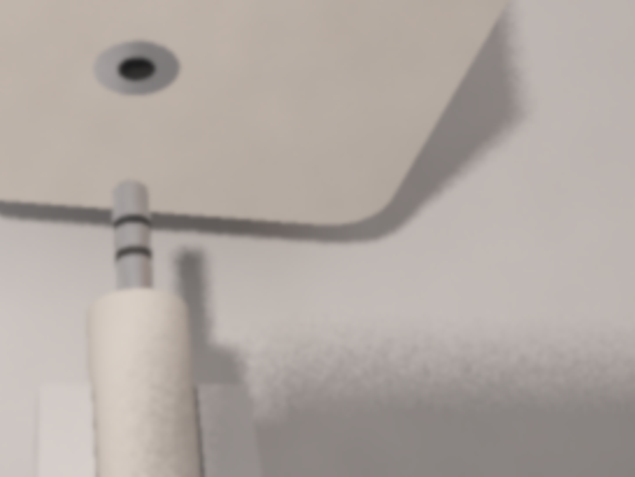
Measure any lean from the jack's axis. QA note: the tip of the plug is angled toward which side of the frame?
Left
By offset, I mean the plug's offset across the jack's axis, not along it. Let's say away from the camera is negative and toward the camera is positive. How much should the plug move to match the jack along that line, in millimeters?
+2.9 mm
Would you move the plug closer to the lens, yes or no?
Yes
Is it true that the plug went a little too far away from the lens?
Yes
